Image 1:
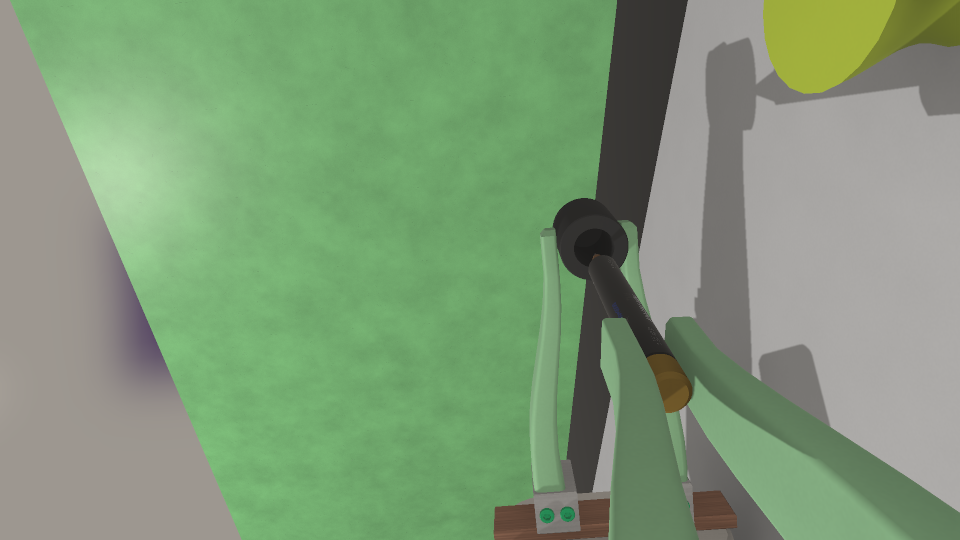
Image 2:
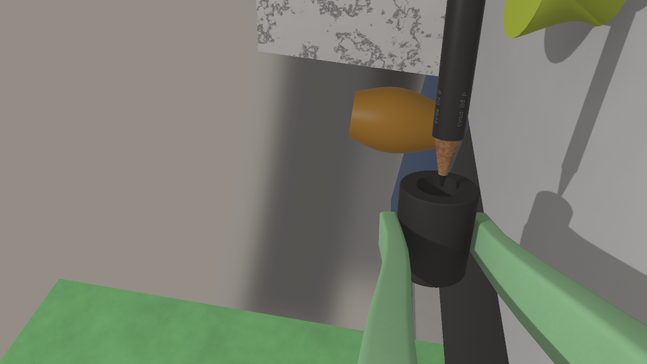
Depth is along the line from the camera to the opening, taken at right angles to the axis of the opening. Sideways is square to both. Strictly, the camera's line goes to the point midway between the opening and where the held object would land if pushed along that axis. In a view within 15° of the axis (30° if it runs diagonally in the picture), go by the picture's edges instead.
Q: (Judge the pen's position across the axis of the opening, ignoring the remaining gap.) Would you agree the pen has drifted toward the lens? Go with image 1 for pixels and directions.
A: No

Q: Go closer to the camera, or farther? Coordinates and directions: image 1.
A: Closer.

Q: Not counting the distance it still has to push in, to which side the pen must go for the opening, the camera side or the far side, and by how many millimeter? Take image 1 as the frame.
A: To the camera side, 2.0 mm.
